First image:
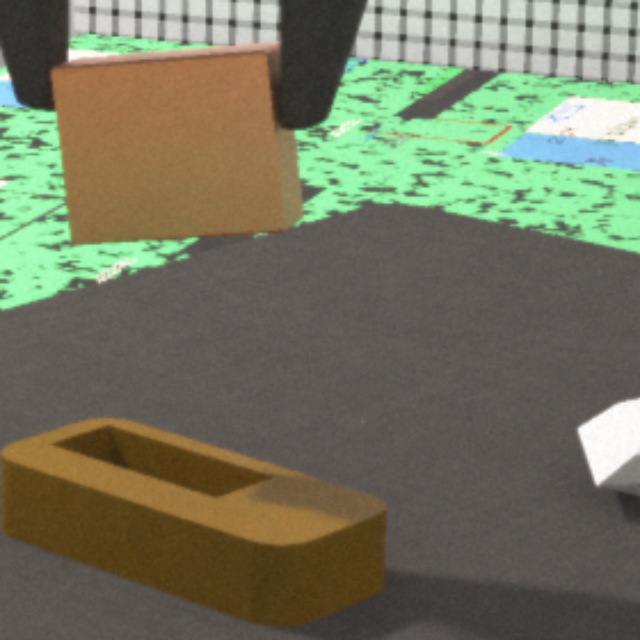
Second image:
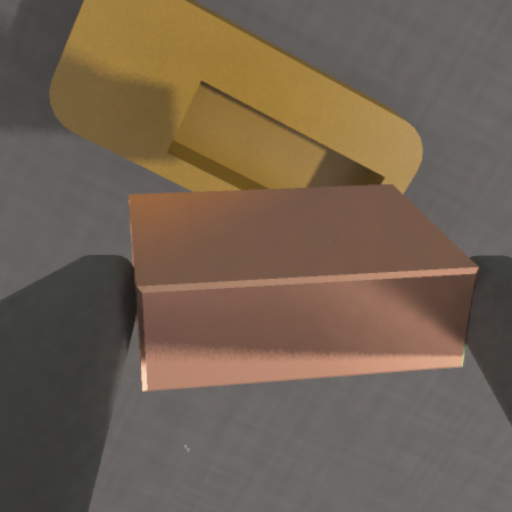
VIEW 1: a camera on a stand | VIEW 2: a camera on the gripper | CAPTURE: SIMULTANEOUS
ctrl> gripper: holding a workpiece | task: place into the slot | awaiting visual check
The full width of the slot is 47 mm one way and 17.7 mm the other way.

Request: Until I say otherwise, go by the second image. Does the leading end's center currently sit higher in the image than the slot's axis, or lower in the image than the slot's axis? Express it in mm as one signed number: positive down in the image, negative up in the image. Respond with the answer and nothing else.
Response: 0

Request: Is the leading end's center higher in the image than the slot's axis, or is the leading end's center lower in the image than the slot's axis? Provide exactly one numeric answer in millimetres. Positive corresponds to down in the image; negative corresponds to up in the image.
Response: 0

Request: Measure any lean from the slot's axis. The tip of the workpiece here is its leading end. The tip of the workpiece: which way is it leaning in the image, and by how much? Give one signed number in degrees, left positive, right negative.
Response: 8°

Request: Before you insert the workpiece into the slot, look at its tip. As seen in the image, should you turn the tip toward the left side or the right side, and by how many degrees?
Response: The right side, 8 degrees

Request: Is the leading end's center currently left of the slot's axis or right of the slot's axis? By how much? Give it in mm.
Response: left, 5 mm

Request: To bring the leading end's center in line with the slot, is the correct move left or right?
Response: right

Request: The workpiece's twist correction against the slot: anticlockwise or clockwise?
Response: The twist correction is clockwise.

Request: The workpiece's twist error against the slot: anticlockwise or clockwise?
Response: The twist error is anticlockwise.

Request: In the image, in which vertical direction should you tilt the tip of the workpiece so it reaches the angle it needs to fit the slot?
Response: Down

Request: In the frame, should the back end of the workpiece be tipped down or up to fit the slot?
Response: up

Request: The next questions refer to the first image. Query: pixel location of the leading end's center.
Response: (187, 232)

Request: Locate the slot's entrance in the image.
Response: (160, 460)

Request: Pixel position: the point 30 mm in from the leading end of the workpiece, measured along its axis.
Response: (171, 85)

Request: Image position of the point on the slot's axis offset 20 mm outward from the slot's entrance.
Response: (161, 366)

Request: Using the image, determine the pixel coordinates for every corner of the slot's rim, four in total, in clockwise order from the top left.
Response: (48, 444), (108, 425), (275, 476), (216, 498)

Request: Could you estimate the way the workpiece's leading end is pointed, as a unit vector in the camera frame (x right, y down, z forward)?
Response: [0.11, 0.99, 0.13]

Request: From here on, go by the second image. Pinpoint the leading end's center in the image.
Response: (262, 230)

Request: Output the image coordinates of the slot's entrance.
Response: (277, 165)

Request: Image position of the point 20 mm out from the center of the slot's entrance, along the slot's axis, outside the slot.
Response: (282, 187)

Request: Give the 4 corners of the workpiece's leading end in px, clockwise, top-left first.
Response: (132, 196), (387, 186), (380, 262), (136, 275)

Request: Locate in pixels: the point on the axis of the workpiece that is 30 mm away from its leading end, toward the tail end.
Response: (300, 310)

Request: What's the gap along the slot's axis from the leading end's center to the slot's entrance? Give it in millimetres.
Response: 48 mm

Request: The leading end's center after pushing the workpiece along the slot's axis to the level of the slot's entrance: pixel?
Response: (254, 166)

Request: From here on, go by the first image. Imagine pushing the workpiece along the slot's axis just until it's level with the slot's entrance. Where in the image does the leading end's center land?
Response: (184, 462)
